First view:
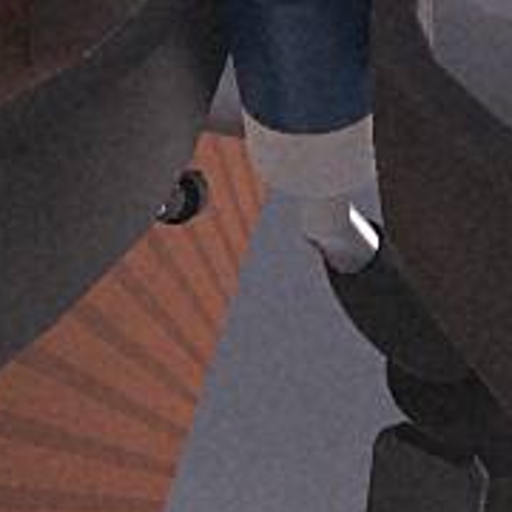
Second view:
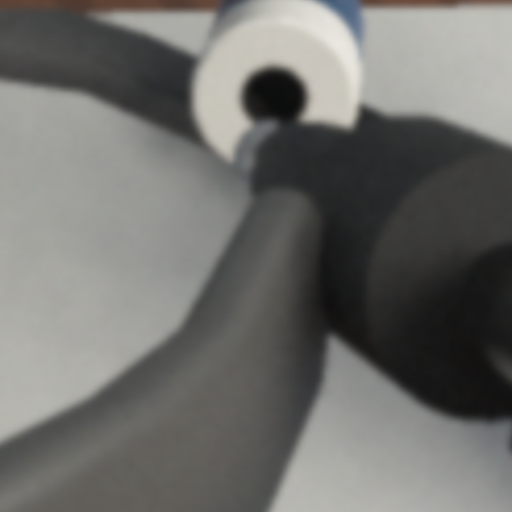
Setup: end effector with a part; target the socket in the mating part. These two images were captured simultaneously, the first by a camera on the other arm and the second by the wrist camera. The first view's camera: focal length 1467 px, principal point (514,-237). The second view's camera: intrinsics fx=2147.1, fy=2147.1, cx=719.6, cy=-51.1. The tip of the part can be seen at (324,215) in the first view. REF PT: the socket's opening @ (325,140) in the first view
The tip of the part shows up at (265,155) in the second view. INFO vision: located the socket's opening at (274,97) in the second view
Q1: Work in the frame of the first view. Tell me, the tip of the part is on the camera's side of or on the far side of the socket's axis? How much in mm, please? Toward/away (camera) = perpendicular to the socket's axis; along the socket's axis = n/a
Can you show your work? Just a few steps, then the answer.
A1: The first view: tip at (324,215), socket at (325,140)
The second view: tip at (265,155), socket at (274,97)
Let g be the gap along the axis, d the offset away from the first view's camera, and s the offset to the right in the first view
s ≈ -1.1 mm
In the first view it looks 6.9 mm out along the axis: 0.68 g - 0.73 d = 6.9
In the second view it looks 0.3 mm across the axis (right is positive): 0.93 d + 0.37 s = 0.3
Solving: g = 11.0 mm, d = 0.8 mm
Answer: far side, 0.8 mm
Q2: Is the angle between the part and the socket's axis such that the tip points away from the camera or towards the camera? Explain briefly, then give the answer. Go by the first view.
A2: Tip at (324,215)
50 mm back along its center line: (485,397)
If it were straight, that would be at (368,503)
The difference has a component of 61.9 px away from the camera
At about 7.93 px/mm, that's 61.9 / 7.93 = 7.8 mm
Its tail end leans asin(7.8 / 50) = 9° that way, so its tip points towards the camera
Answer: towards
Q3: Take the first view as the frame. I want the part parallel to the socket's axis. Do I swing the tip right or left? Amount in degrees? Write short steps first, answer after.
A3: Tip at (324,215)
50 mm back along its center line: (485,397)
If it were straight, that would be at (368,503)
The difference has a component of 132.8 px right
At about 8.59 px/mm, that's 132.8 / 8.59 = 15.5 mm
Its tail end leans asin(15.5 / 50) = 18° that way, so its tip points left
Answer: right, 18°
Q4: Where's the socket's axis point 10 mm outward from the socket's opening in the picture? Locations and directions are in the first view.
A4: (336,212)
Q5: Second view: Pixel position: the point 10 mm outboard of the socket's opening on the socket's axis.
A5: (266,134)
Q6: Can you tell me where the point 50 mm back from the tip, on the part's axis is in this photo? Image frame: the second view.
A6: (471,272)
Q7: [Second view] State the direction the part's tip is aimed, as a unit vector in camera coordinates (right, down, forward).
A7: [-0.43, -0.05, 0.90]
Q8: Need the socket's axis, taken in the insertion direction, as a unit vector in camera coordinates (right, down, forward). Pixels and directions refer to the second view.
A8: [-0.14, -0.23, 0.96]
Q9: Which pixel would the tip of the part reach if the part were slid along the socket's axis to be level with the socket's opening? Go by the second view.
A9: (274,113)
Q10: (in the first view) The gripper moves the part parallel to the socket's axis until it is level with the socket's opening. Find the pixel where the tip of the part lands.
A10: (312,136)
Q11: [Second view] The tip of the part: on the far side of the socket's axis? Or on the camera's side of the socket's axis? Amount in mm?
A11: far side, 1.3 mm
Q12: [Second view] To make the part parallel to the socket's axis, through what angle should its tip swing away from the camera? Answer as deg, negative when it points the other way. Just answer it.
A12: -14
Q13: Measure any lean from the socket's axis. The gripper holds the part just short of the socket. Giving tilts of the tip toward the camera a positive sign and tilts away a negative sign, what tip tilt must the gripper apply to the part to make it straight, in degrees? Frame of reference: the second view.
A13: +14°
